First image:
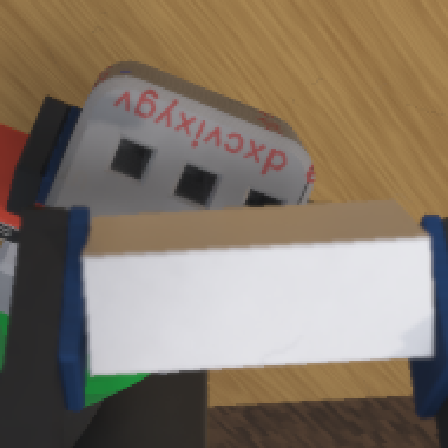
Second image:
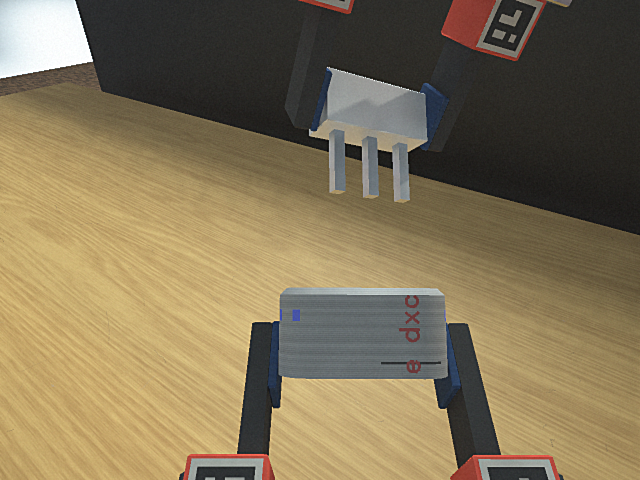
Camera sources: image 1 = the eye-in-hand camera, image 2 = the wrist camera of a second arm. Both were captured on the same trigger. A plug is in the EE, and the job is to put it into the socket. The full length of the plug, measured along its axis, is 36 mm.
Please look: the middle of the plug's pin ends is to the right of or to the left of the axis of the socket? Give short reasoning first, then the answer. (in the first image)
Leading end at (235, 218), socket at (195, 185)
Gap along the axis ≈ 29.6 mm
Pushed straight in, it lands at (224, 168)
Its miss has a component of 28.9 px to the right
Scale that way ≈ 5.82 px/mm
Offset = 28.9 / 5.82 = 5.0 mm
So: right

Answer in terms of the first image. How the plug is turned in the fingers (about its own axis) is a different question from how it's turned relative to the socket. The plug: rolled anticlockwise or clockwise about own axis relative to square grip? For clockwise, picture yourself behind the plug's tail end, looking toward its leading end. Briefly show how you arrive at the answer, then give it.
Across its leading end, its midline runs from (139, 224) to (332, 213)
Square in the fingers, that would run from (138, 216) to (332, 221)
So it's rolled about 5° anticlockwise
So: anticlockwise

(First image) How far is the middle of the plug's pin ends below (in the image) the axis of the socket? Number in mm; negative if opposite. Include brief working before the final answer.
Leading end at (235, 218), socket at (195, 185)
Gap along the axis ≈ 29.6 mm
Pushed straight in, it lands at (224, 168)
Its miss has a component of 17.6 px toward the top of the picture
Scale that way ≈ 5.7 px/mm
Offset = 17.6 / 5.7 = 3.1 mm
So: -3.1

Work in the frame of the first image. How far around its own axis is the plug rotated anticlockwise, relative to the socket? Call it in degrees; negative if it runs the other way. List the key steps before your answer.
Across its leading end, its midline runs from (139, 224) to (332, 213)
Matched to the socket, that would run from (145, 182) to (325, 254)
So it's rolled about 25° anticlockwise
So: 25

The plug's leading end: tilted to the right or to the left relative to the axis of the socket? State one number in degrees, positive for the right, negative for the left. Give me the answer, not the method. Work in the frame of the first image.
0

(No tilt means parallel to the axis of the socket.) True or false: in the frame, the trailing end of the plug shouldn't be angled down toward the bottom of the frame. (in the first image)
False

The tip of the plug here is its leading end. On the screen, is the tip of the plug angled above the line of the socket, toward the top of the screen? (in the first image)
No
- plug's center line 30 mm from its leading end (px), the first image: (253, 287)
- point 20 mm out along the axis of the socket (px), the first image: (199, 220)
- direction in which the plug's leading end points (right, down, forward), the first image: [0.00, -0.06, 1.00]
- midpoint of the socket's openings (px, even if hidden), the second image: (362, 290)
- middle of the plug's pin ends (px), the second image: (370, 196)
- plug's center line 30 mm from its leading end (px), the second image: (368, 108)
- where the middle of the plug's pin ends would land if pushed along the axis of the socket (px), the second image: (372, 290)

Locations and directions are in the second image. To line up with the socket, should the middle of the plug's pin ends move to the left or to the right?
left

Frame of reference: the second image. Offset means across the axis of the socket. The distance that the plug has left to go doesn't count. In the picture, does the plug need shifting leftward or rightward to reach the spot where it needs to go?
It needs shifting leftward.
